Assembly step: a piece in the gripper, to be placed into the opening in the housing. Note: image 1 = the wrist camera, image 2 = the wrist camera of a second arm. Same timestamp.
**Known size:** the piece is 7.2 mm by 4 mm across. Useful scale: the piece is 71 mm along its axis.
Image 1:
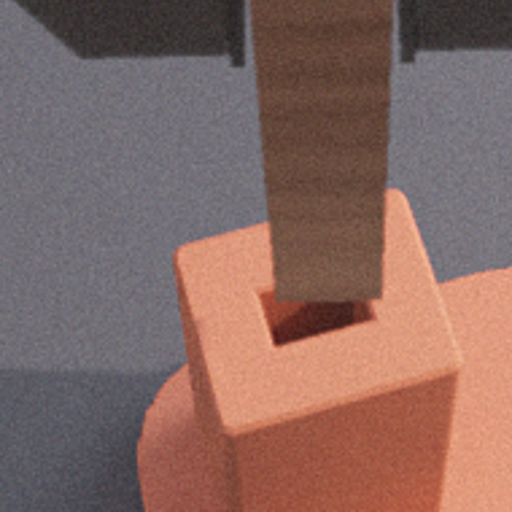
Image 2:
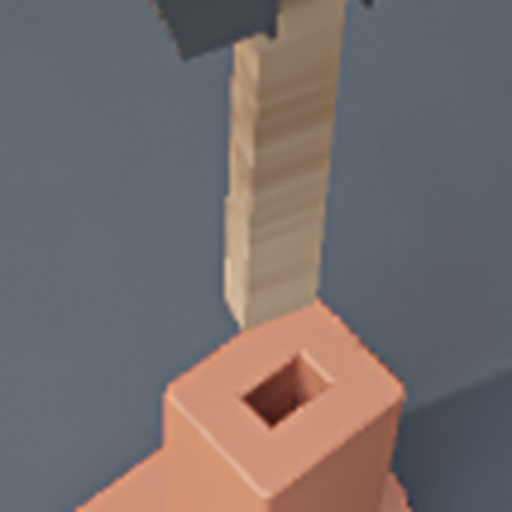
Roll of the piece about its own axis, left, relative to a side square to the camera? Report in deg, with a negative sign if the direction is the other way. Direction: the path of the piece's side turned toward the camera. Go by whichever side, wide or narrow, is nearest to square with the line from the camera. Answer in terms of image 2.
-29

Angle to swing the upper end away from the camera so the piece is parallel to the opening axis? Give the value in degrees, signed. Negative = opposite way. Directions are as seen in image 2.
-2

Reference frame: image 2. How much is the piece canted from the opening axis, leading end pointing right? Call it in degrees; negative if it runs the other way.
1

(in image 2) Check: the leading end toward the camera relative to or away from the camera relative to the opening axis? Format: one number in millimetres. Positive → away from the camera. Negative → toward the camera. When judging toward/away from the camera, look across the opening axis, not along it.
2

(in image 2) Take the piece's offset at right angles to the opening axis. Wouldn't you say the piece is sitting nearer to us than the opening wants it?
No

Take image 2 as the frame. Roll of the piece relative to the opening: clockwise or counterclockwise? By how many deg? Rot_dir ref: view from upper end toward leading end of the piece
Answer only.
Clockwise, 15°
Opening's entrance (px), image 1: [314, 305]
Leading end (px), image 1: [328, 272]
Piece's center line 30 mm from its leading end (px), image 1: [323, 64]
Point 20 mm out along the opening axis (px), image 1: [312, 180]
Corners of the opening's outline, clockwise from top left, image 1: [257, 292], [354, 265], [372, 318], [273, 346]
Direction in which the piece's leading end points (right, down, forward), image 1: [0.03, 0.55, 0.84]
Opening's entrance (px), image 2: [286, 388]
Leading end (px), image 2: [270, 300]
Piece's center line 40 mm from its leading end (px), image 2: [289, 15]
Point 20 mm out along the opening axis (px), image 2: [298, 281]
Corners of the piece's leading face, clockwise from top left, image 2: [224, 297], [295, 270], [315, 304], [243, 331]
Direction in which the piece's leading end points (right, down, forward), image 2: [-0.04, 0.55, 0.84]
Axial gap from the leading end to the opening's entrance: 12 mm
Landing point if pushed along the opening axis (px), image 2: [263, 366]
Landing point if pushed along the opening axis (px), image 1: [328, 345]
